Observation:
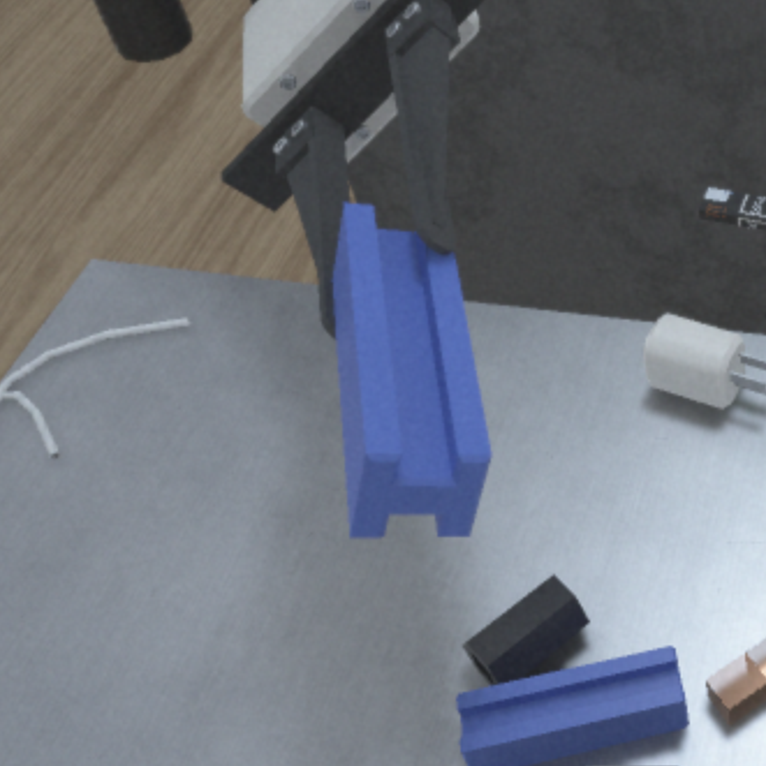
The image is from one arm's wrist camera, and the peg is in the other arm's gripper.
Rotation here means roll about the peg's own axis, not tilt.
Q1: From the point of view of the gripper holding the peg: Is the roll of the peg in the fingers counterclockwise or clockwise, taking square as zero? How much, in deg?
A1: clockwise, 31°
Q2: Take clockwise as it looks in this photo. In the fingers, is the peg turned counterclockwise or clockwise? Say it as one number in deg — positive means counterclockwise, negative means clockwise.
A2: 31
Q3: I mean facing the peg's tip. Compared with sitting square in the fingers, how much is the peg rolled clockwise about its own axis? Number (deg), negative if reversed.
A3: -31
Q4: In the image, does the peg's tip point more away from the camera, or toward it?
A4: toward
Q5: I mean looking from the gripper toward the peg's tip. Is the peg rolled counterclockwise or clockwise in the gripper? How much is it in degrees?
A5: clockwise, 31°
